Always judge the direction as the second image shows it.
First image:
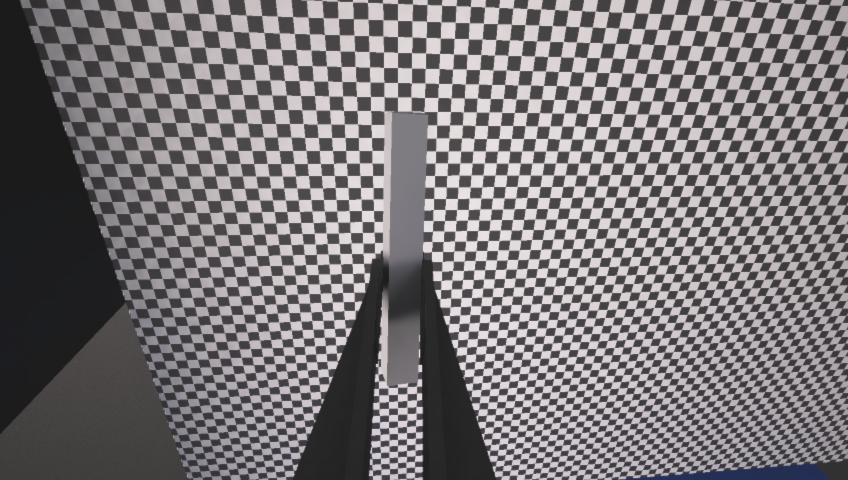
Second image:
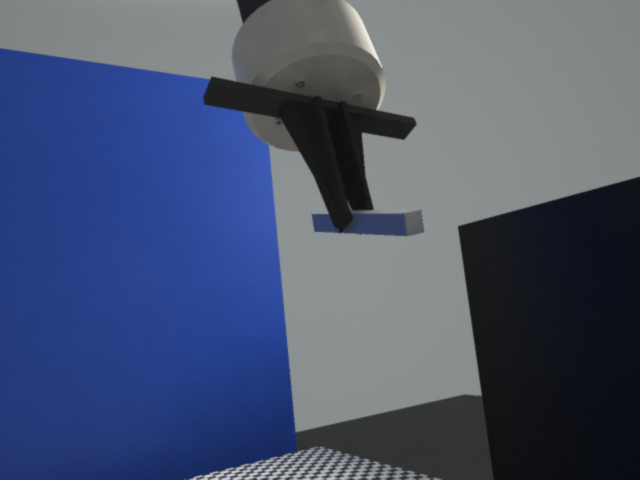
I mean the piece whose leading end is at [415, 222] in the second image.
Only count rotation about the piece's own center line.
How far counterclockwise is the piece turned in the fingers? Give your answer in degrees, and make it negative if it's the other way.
14
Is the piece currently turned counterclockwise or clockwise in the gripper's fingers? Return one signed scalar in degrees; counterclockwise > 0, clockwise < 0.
14
